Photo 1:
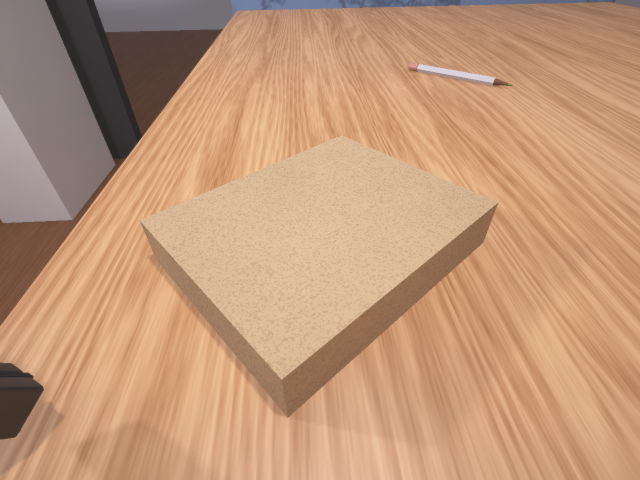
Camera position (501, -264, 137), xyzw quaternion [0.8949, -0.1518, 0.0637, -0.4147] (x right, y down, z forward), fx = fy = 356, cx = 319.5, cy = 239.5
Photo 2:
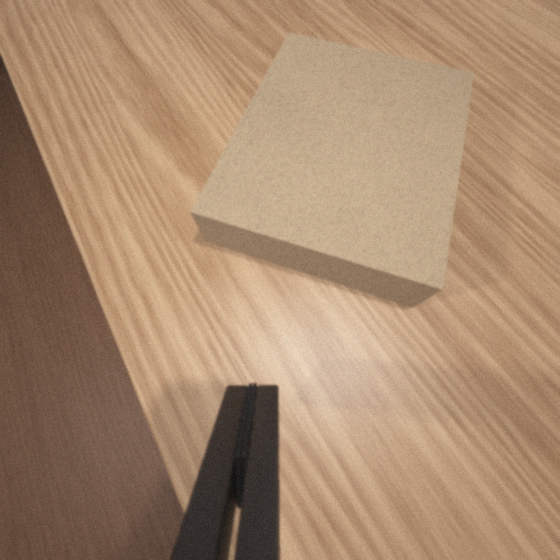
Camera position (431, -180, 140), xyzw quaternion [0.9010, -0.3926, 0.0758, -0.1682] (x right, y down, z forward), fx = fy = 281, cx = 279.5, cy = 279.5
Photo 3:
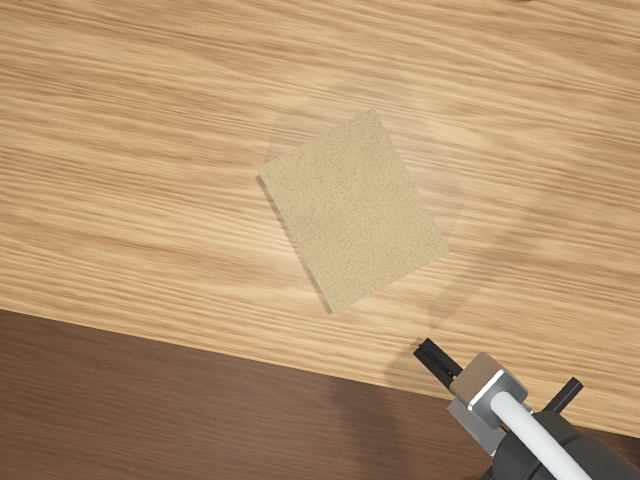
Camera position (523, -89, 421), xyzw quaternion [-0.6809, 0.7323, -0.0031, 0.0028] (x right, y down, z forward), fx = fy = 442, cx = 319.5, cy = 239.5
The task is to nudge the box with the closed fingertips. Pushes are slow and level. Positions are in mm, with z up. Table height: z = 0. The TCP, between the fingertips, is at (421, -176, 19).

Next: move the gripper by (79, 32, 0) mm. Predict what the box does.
It slides along with almost no turn.

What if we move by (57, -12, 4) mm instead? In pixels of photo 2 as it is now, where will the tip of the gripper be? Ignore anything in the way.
(367, 316)

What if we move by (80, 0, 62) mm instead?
(445, 171)

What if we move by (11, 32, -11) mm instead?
(223, 332)

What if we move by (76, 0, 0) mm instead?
(368, 271)
